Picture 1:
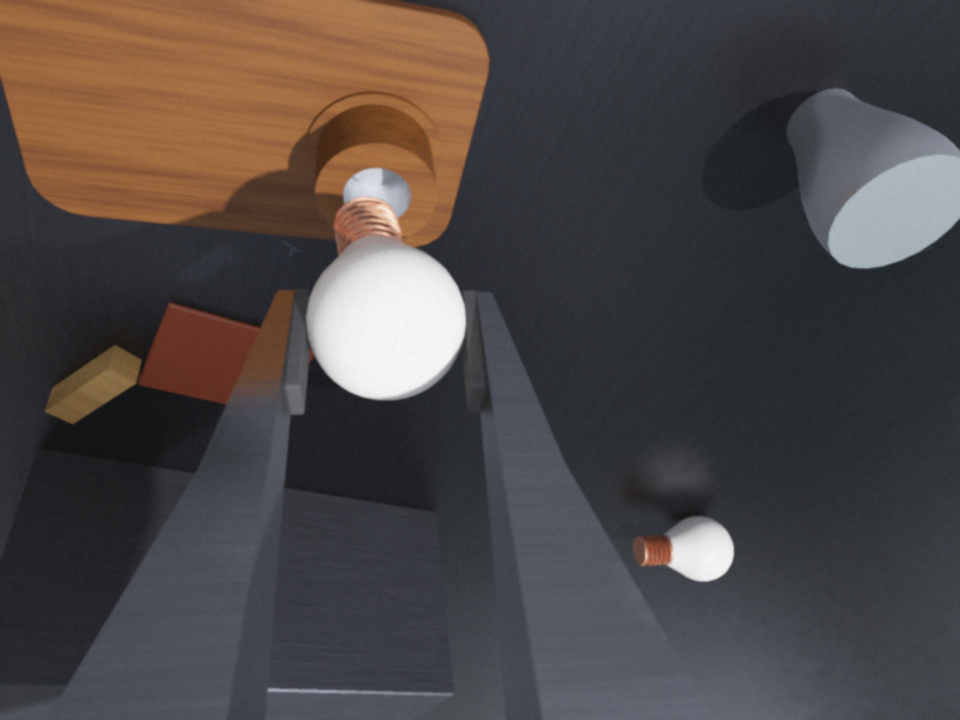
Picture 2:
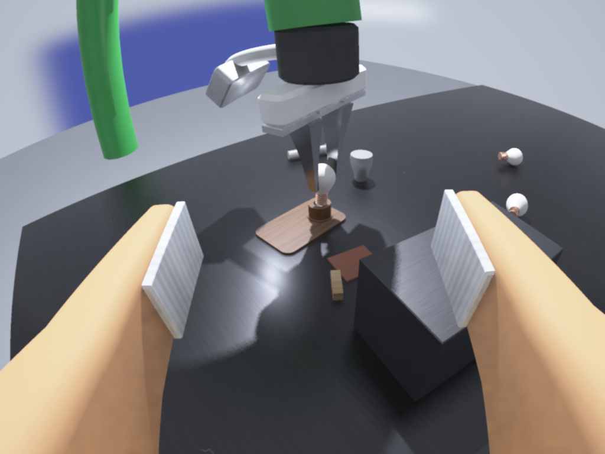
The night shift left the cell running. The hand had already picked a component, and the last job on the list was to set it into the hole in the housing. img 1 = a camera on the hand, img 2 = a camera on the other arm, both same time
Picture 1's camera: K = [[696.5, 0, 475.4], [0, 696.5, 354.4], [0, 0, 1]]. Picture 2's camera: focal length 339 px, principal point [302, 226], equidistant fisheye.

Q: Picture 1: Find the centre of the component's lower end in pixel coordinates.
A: [365, 221]

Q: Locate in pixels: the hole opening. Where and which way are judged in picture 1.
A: [377, 196]

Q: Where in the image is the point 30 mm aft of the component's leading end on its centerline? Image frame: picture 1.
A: [389, 334]

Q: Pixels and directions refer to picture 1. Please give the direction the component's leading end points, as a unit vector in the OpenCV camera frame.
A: [-0.23, -0.73, 0.64]

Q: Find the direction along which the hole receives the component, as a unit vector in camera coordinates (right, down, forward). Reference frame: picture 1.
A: [-0.13, -0.75, 0.64]

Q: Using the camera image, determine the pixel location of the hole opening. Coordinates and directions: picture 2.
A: [319, 202]

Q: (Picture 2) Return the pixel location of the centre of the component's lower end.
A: [321, 203]

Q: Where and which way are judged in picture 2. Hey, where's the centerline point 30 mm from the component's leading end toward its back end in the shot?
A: [322, 174]

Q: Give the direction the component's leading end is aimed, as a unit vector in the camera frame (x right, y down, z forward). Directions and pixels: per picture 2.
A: [0.01, 0.86, 0.50]

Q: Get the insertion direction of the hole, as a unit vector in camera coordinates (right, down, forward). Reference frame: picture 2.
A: [0.05, 0.81, 0.58]

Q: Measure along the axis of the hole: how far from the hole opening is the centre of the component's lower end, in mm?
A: 2 mm

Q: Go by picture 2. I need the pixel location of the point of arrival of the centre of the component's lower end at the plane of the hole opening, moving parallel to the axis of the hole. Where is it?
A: [321, 205]

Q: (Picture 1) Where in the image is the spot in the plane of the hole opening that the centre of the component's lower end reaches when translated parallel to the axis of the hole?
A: [365, 213]

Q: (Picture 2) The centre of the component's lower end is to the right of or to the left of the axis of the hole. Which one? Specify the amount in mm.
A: Right, 2 mm

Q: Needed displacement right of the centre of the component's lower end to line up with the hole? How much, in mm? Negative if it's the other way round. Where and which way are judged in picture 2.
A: -2

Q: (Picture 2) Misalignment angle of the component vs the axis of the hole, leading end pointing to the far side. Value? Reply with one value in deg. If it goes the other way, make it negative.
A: -5.7

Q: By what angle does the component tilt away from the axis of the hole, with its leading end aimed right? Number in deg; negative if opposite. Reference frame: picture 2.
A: -2.2

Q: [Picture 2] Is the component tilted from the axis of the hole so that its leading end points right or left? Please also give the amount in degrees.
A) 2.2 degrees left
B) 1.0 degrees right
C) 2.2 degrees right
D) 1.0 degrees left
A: A

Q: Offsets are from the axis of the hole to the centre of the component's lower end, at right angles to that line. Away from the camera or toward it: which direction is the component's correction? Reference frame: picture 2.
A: Away from the camera.
